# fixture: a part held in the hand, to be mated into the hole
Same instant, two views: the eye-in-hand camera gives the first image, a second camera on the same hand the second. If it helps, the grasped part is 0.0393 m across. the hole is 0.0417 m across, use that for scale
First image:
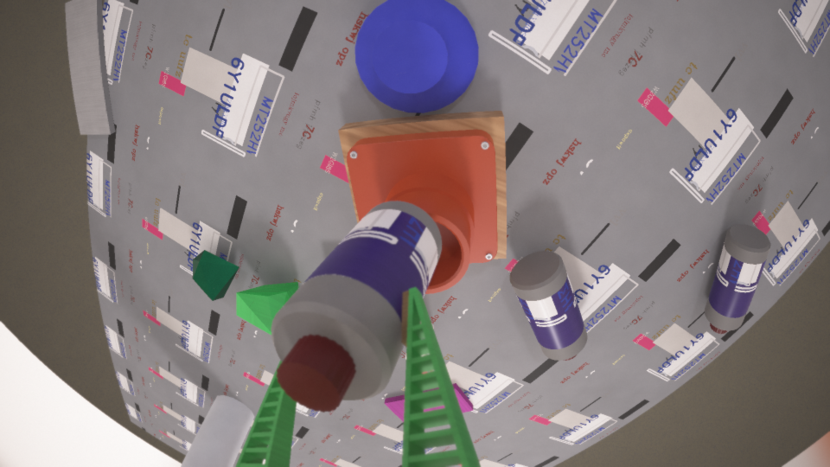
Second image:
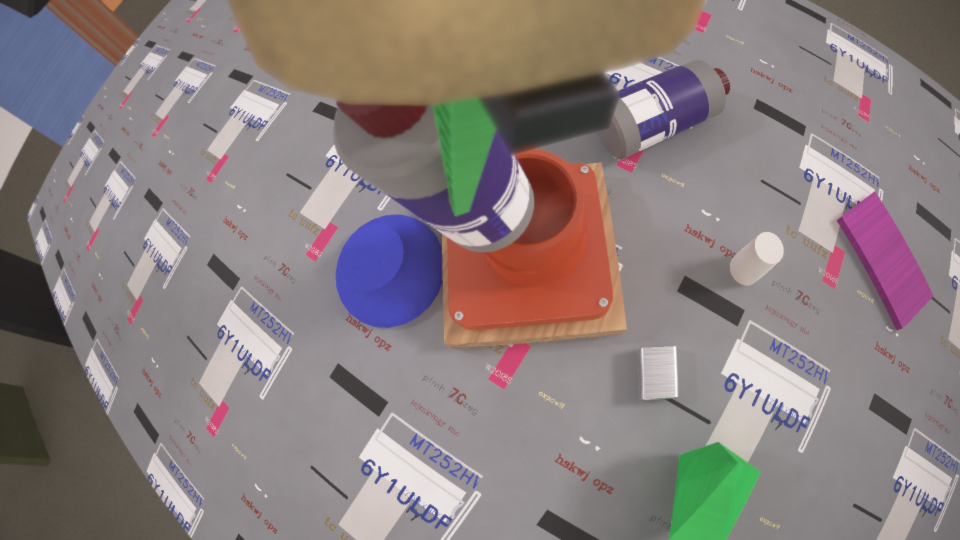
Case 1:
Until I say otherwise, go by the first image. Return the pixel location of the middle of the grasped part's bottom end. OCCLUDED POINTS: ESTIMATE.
[401, 239]
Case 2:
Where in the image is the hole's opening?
[420, 255]
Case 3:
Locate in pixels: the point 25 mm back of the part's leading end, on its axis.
[384, 265]
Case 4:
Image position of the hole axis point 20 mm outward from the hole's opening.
[414, 280]
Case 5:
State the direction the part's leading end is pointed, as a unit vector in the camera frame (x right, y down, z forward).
[0.24, -0.43, 0.87]
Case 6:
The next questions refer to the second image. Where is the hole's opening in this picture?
[525, 197]
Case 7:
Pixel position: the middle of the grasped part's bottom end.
[487, 206]
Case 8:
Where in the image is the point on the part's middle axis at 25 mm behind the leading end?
[468, 184]
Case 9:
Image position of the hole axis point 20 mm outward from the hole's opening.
[520, 175]
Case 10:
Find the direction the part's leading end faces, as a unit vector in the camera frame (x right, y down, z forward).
[0.30, 0.17, 0.94]
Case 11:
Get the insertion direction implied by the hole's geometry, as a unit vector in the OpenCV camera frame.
[0.20, 0.28, 0.94]
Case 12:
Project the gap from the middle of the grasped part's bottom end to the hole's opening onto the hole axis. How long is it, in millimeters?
8 mm
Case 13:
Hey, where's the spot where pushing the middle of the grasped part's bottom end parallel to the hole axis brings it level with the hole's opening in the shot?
[491, 214]
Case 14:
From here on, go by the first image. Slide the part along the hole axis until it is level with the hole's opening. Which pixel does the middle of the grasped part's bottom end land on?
[403, 230]
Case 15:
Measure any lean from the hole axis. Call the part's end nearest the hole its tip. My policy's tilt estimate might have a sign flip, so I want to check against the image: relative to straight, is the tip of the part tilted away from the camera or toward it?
The tip is tilted away from the camera.
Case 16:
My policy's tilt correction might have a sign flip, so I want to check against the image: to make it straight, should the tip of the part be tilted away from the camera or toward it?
The tip should be tilted toward the camera.
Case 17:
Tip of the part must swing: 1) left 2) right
1
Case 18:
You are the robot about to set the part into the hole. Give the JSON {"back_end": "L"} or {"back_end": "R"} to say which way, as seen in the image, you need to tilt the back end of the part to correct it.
{"back_end": "R"}
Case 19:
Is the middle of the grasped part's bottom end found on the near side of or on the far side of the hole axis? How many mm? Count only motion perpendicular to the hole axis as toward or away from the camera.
near side, 12 mm
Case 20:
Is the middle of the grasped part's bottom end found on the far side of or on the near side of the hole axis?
near side
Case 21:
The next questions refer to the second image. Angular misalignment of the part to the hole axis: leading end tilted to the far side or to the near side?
far side
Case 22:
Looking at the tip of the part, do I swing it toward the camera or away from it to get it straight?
Toward
